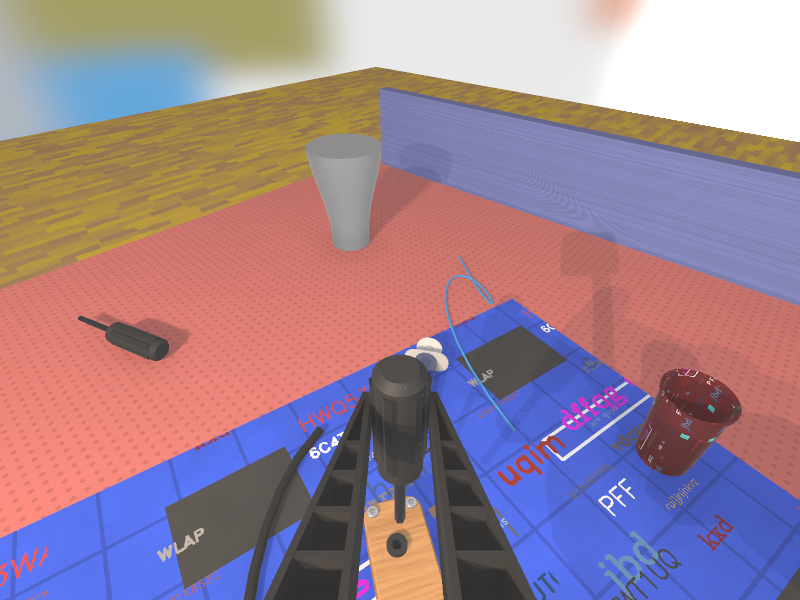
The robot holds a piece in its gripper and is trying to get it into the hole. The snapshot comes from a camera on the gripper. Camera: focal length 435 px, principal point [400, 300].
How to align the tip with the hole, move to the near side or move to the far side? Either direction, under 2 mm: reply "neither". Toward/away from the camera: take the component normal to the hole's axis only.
neither
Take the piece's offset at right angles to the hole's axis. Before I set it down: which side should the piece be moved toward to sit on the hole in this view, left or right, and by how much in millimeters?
Left, 1 millimeter
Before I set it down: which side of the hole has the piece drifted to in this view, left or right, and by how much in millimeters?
Right, 1 millimeter
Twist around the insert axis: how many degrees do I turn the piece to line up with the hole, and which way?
14°, counterclockwise
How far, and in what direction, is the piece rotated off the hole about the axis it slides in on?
14 degrees clockwise
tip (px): [399, 518]
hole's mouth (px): [397, 543]
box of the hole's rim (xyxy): [392, 538, 402, 549]
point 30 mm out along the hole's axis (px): [396, 515]
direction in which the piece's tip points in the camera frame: [0.00, 0.79, 0.61]
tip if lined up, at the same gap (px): [396, 519]
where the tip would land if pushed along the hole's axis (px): [399, 543]
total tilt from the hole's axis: 0°
